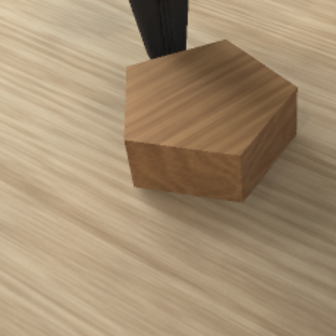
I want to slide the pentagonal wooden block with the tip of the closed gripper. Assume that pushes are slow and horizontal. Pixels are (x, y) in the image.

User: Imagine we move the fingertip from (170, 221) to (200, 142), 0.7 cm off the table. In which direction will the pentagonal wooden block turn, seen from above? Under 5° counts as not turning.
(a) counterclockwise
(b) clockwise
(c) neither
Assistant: c
